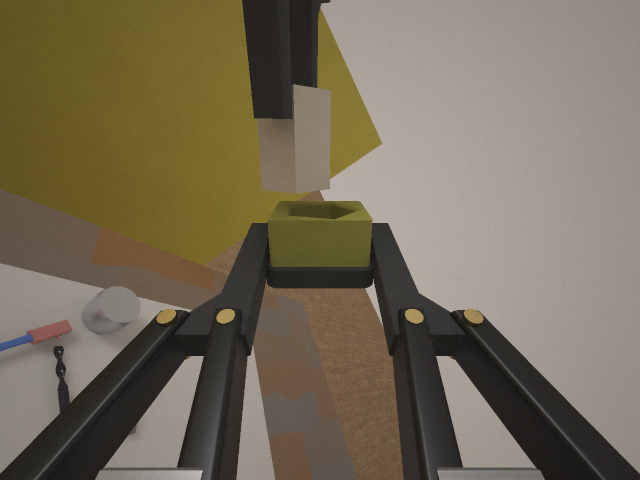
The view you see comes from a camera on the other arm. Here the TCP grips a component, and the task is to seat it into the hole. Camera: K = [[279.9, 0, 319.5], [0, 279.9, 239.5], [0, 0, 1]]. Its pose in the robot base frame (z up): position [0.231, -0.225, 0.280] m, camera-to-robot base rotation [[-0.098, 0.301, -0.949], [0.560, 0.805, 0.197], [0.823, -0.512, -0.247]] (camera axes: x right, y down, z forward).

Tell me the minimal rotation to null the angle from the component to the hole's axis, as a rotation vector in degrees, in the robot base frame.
[0, 0, 0]

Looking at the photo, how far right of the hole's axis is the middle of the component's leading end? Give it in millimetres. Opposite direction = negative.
-9.1

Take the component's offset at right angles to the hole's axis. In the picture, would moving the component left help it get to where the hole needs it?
No

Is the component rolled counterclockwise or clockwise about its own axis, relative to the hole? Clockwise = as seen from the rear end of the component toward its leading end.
clockwise

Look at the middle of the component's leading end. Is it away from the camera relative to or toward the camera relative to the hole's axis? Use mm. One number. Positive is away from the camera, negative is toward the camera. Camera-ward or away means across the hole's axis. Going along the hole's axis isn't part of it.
8.0

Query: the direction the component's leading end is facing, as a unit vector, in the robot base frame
[-0.02, 0.83, -0.56]
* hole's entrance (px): [319, 209]
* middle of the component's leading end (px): [296, 187]
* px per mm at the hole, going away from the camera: 0.6
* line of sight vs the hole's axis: 77°
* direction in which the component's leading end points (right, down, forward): [0.00, 0.95, 0.32]
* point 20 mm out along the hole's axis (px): [319, 153]

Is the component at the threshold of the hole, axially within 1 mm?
no
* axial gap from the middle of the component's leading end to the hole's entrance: 6.9 mm
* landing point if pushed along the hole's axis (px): [296, 205]
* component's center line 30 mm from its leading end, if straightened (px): [293, 104]
